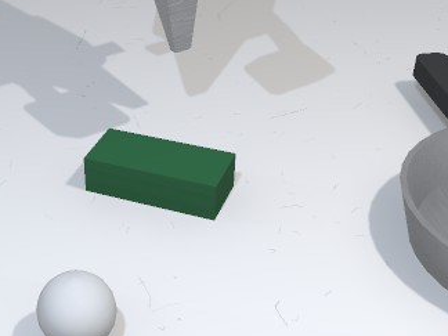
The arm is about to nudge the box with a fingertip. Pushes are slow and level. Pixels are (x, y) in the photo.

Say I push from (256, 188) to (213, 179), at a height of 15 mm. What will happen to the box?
It slides along with almost no turn.

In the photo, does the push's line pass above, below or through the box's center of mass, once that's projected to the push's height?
Through it
